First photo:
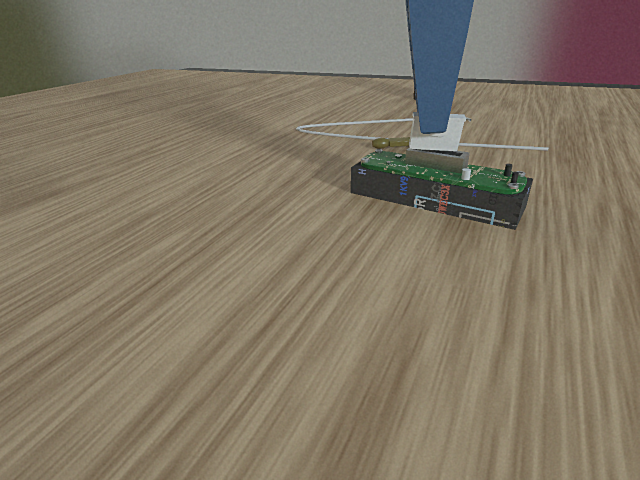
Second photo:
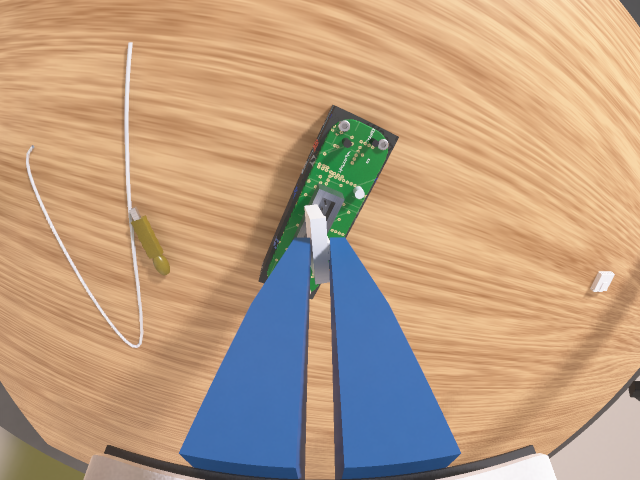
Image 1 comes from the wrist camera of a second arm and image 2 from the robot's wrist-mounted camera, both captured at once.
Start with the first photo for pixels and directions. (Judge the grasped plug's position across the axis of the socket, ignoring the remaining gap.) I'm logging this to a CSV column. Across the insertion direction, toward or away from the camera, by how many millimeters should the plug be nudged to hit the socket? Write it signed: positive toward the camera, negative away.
1
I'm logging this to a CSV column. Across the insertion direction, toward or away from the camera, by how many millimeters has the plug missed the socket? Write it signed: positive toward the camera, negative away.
-1
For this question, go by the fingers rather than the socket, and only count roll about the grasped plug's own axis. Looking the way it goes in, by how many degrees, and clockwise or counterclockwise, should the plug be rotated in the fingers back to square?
It should be rotated 4° clockwise back to square.
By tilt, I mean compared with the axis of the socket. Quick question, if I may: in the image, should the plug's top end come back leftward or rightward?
It should come back 5° leftward.
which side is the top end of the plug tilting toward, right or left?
right
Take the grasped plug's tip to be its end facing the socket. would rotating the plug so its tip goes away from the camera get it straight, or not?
no
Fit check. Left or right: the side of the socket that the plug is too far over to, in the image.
Left
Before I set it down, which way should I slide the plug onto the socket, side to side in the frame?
Right
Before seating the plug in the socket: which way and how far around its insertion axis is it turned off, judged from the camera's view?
counterclockwise 28°
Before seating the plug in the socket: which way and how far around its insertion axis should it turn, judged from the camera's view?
clockwise 28°
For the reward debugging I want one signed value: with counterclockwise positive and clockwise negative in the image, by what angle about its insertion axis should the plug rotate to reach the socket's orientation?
-28°
